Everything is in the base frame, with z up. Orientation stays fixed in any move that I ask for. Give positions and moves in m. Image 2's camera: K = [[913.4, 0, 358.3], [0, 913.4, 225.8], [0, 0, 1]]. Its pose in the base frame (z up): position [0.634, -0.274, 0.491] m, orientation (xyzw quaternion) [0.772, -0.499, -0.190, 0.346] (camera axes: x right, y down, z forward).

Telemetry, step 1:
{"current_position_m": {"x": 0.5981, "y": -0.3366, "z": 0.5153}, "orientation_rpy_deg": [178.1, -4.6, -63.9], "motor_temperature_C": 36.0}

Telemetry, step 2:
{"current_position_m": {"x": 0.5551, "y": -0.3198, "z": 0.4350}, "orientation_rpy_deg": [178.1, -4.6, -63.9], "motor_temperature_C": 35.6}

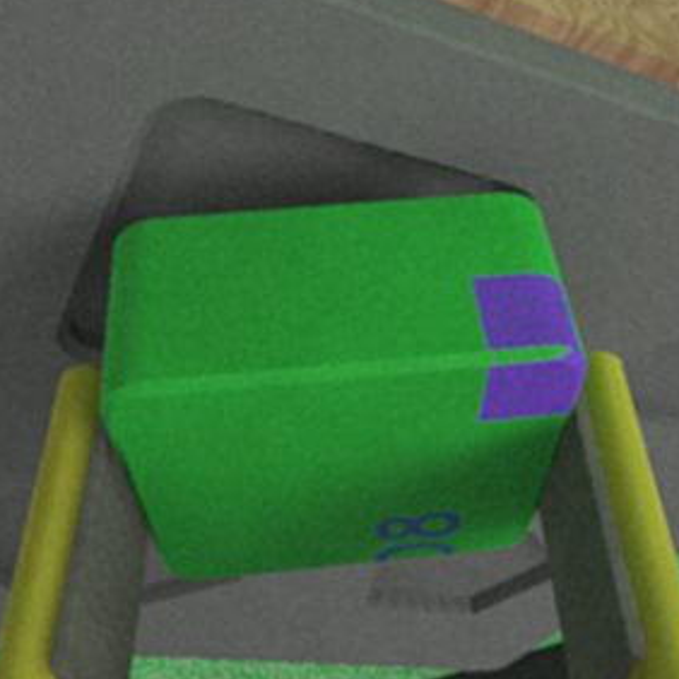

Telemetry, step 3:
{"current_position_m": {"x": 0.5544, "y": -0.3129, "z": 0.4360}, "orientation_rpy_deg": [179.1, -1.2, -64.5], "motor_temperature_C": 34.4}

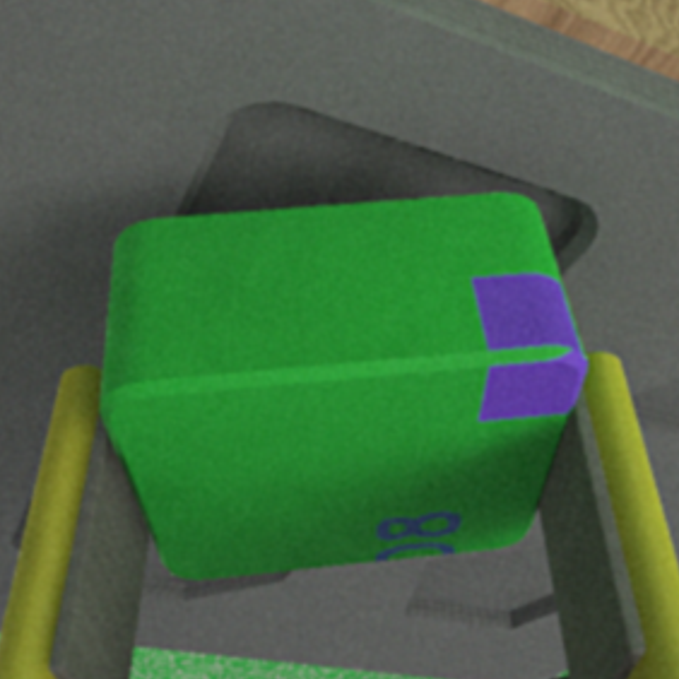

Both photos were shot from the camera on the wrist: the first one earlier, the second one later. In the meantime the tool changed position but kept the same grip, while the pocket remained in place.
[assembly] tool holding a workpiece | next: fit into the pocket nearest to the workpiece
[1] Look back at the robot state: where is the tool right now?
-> {"x": 0.5544, "y": -0.3129, "z": 0.4360}
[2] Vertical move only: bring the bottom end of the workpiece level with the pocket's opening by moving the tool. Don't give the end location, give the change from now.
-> {"x": 0.0000, "y": 0.0000, "z": -0.0075}
